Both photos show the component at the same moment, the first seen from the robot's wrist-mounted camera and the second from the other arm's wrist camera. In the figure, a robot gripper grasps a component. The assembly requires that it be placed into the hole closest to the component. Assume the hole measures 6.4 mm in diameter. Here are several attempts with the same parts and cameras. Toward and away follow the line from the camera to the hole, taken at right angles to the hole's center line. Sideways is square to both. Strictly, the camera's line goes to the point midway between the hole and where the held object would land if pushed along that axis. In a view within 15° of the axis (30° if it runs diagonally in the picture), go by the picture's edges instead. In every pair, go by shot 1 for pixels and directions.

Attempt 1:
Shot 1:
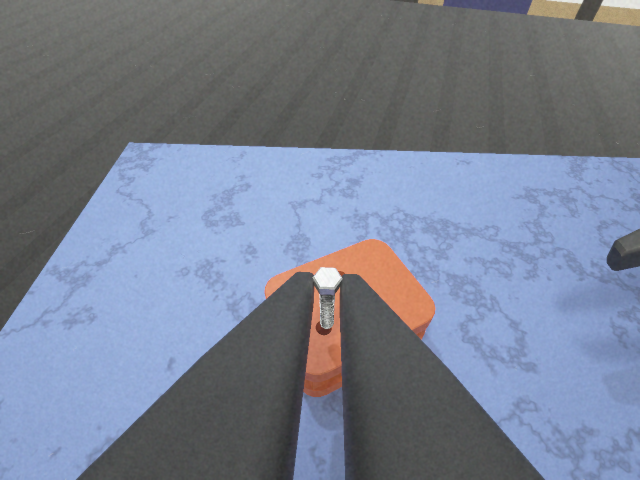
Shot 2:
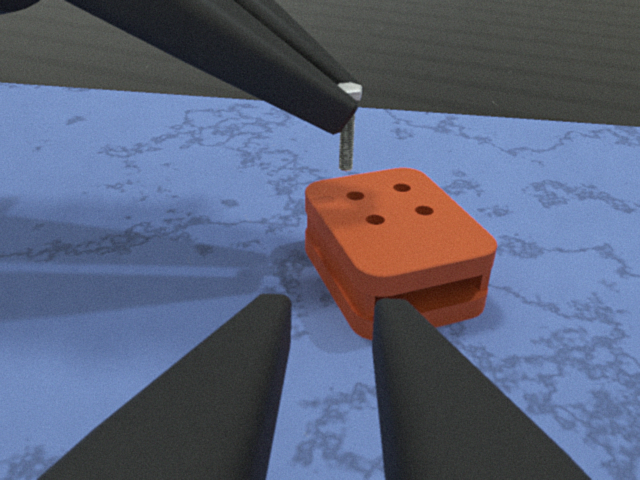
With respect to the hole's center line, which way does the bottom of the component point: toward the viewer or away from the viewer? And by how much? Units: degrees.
0°

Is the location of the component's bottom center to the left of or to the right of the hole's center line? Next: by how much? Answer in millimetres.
right, 1.1 mm

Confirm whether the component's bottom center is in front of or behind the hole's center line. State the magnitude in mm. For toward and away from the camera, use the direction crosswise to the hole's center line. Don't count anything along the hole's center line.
in front, 3.7 mm

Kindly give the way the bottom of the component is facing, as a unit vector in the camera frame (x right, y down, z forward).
[0.01, 0.66, 0.75]

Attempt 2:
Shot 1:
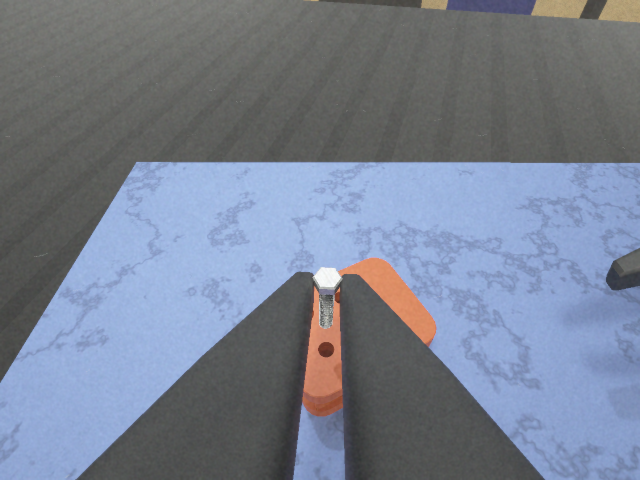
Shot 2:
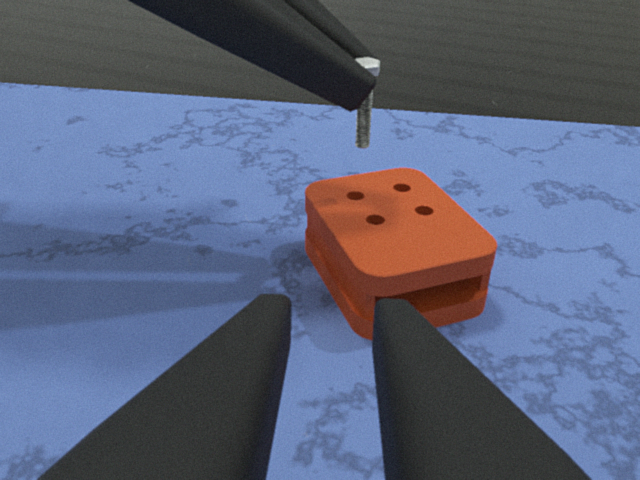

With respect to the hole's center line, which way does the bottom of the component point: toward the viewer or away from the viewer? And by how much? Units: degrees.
0°

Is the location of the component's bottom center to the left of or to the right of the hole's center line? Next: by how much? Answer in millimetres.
right, 0.2 mm

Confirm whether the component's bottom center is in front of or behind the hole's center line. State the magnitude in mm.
behind, 1.5 mm

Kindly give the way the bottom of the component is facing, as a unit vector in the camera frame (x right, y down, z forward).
[-0.01, 0.65, 0.76]

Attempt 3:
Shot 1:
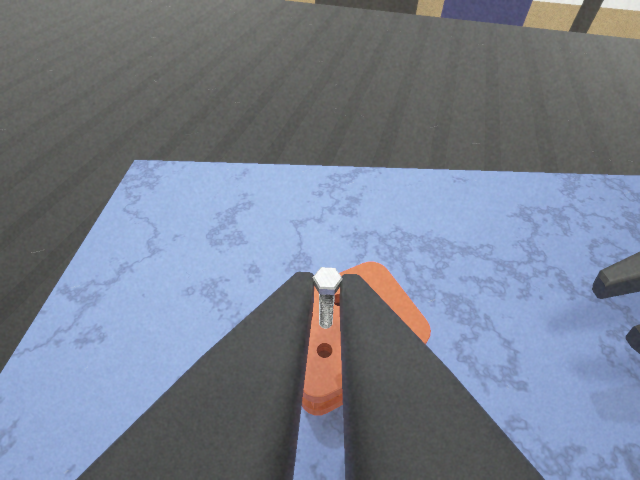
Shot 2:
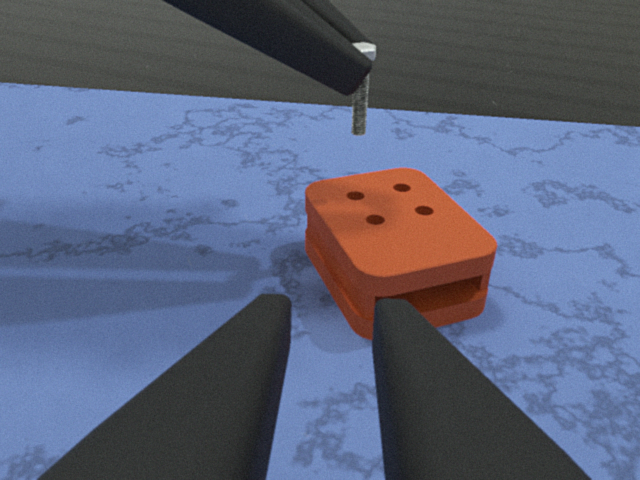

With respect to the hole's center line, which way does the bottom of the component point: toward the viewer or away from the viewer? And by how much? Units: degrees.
0°

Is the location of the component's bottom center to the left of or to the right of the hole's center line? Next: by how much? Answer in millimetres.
0.0 mm

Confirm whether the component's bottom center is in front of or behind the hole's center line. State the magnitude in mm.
0.0 mm

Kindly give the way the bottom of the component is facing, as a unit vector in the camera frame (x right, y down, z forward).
[-0.01, 0.65, 0.76]

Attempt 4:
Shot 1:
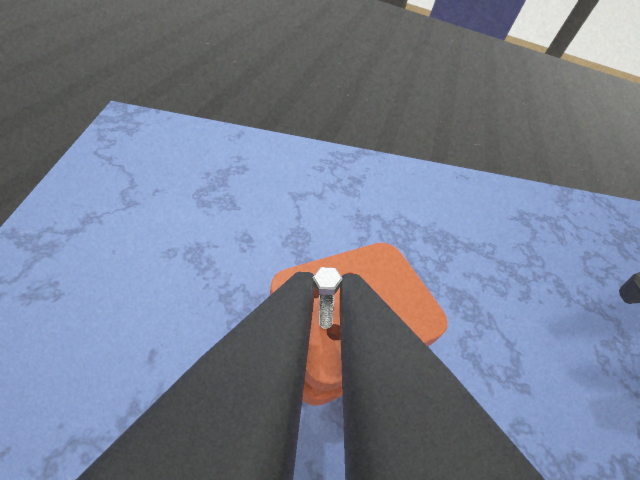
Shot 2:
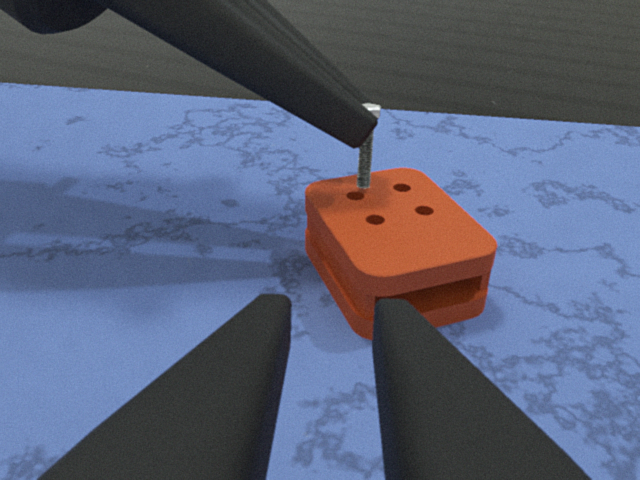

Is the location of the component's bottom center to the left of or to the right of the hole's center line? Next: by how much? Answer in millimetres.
left, 4.5 mm

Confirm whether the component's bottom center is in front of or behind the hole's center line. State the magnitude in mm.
behind, 0.7 mm

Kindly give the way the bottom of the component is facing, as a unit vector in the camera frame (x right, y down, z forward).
[-0.01, 0.65, 0.76]

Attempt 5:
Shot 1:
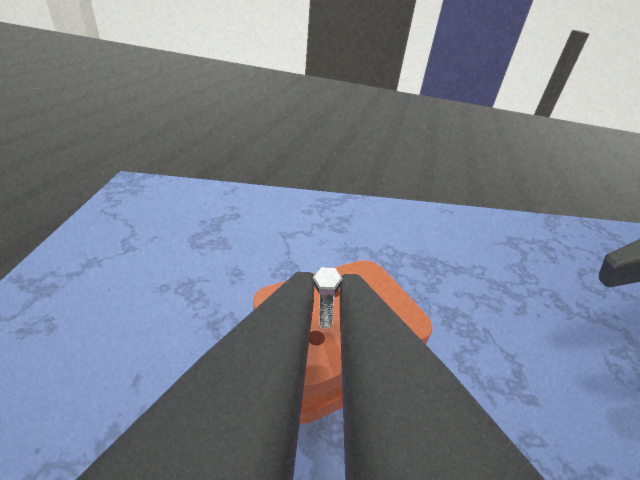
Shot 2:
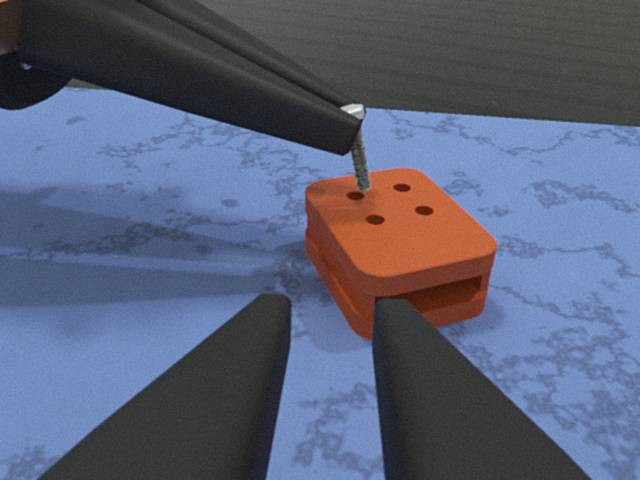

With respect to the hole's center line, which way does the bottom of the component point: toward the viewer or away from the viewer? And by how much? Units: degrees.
away, 13°

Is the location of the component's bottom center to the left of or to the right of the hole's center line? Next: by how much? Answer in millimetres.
right, 2.6 mm

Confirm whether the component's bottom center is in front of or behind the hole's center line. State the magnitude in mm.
behind, 3.5 mm

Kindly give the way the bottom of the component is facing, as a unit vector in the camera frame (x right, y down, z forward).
[-0.01, 0.65, 0.76]

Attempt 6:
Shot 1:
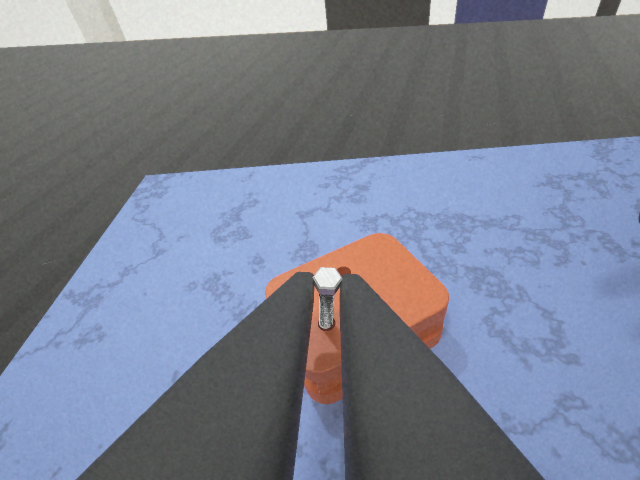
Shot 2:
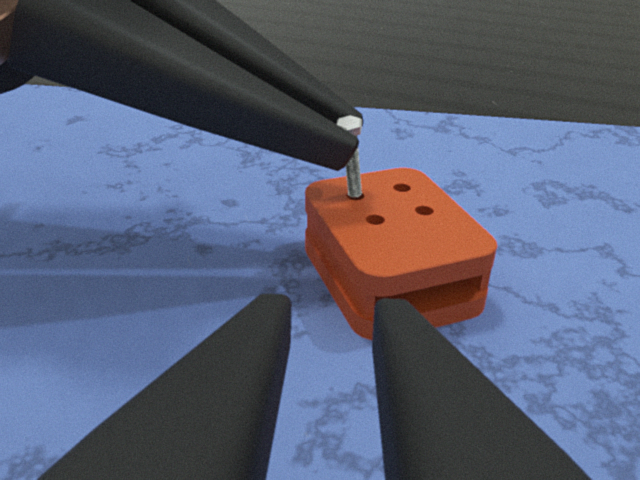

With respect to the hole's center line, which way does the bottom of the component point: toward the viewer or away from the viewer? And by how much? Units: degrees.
away, 7°

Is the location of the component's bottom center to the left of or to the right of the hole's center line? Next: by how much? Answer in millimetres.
left, 0.3 mm

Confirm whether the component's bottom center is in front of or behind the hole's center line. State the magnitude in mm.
in front, 0.1 mm

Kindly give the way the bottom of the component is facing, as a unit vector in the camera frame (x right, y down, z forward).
[-0.01, 0.65, 0.76]
